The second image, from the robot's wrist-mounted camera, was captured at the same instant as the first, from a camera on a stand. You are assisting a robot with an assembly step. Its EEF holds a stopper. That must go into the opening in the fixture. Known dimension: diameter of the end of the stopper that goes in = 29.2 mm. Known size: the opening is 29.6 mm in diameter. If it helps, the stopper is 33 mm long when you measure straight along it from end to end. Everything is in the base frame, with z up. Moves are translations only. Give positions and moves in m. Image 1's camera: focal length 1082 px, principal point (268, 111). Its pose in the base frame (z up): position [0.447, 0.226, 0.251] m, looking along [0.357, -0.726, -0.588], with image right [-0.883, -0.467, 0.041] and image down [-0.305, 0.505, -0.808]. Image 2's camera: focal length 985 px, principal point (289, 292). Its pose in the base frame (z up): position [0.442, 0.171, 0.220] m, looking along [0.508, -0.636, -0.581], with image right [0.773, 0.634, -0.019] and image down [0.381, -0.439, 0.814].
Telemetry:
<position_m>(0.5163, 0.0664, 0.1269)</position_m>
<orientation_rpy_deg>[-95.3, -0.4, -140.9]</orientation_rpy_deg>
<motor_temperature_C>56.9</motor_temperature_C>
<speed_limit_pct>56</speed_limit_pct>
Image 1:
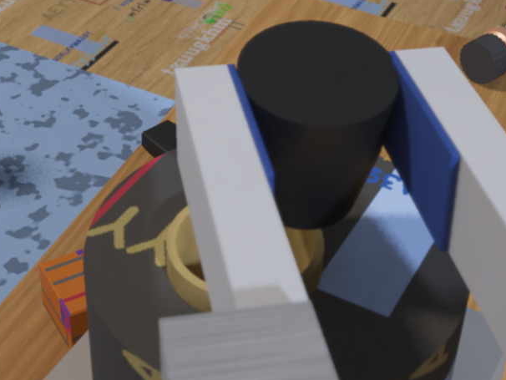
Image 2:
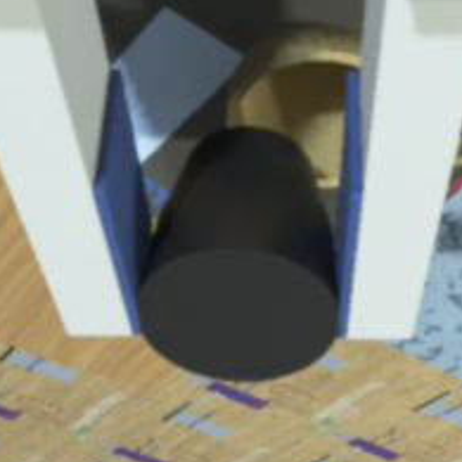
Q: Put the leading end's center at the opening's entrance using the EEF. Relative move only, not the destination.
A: (0.0080, 0.0095, -0.0108)

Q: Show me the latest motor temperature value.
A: 56.9 C
